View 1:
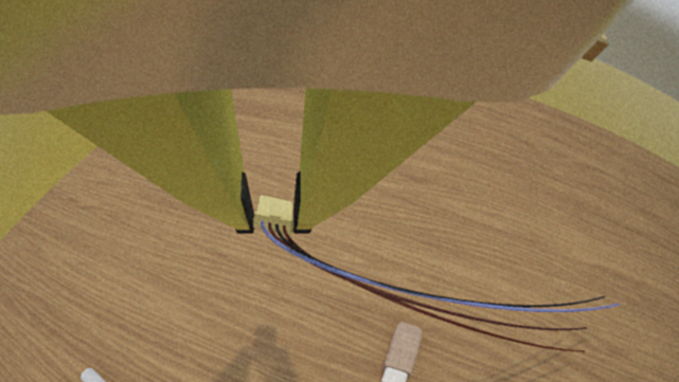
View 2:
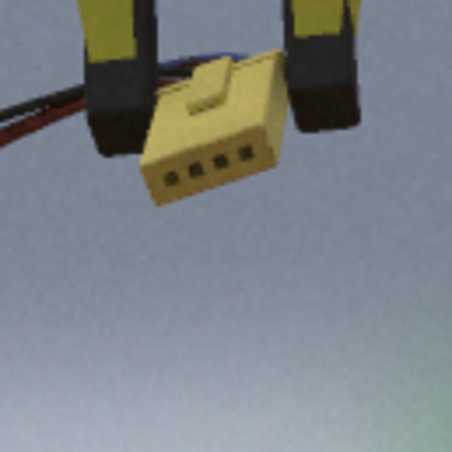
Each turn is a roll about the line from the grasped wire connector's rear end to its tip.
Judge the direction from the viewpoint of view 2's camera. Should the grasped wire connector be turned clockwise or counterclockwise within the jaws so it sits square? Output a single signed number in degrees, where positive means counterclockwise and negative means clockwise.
-13

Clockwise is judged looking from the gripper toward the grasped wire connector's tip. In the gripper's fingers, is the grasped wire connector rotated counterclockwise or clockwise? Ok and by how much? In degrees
clockwise, 13°

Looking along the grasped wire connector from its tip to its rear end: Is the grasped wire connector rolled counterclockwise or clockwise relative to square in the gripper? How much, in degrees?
counterclockwise, 13°

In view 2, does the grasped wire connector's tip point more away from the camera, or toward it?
toward

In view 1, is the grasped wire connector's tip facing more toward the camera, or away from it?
away

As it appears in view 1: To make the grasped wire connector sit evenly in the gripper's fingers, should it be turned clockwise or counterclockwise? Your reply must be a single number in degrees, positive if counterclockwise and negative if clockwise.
13
